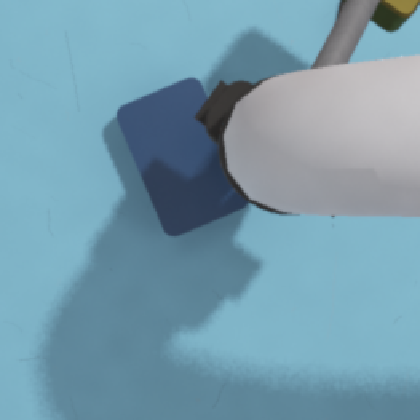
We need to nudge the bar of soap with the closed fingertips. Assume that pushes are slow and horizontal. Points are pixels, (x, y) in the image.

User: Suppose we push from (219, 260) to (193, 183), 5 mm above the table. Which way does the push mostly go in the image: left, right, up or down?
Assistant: up

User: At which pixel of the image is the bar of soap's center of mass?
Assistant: (182, 157)

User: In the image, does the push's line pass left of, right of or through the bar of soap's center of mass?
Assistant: Through it

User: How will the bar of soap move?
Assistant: It slides along with almost no turn.
